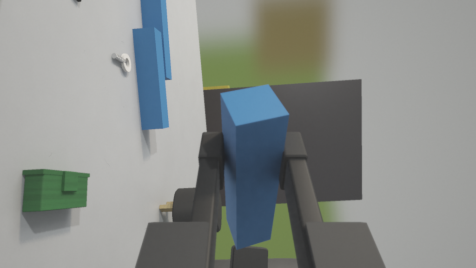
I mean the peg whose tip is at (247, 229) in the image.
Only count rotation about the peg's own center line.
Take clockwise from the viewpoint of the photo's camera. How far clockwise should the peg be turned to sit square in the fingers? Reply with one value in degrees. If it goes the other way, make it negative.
18
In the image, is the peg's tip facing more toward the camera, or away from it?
Away
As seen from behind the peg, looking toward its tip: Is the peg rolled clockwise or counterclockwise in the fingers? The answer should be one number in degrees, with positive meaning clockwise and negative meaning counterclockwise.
-18
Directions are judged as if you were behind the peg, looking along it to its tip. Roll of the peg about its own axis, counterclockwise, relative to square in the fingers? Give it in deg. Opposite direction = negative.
18
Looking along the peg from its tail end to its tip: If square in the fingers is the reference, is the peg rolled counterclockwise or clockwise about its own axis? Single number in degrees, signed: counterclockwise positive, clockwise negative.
18
